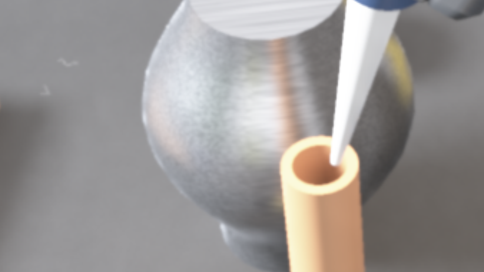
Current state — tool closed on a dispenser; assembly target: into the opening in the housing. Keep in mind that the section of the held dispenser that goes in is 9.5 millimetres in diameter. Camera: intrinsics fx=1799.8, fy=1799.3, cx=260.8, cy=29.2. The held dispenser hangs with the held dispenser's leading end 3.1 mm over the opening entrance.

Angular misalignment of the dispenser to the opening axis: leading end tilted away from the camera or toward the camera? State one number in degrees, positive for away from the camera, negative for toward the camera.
+8.3
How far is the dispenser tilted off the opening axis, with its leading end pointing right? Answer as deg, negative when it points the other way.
-10.1
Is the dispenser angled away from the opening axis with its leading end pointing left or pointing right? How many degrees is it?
Left, 10.1 deg
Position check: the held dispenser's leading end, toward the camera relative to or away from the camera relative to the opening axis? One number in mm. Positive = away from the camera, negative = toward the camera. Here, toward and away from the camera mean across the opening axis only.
-2.2
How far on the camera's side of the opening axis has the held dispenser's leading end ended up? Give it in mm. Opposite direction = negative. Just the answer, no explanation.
+2.2
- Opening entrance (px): (319, 165)
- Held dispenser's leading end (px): (336, 161)
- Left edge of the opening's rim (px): (291, 167)
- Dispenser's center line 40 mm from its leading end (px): (369, 23)
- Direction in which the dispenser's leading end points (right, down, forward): [-0.10, 0.63, 0.77]
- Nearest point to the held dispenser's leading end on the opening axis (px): (318, 153)
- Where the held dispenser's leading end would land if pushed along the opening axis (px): (337, 172)
